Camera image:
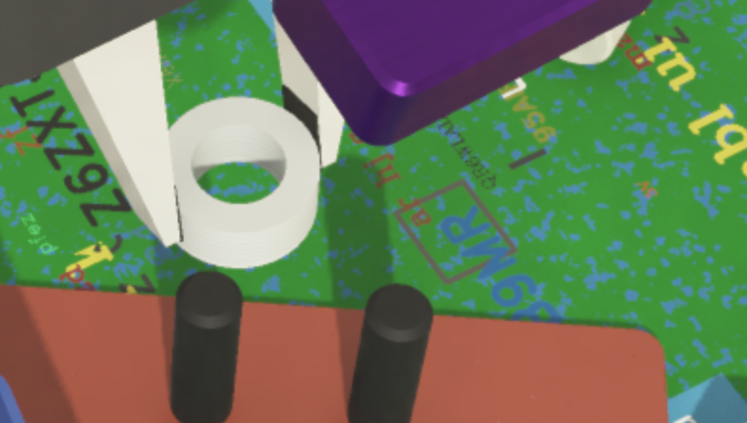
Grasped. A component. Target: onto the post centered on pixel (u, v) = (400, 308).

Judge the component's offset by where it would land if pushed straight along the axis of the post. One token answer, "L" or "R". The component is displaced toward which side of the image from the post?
L
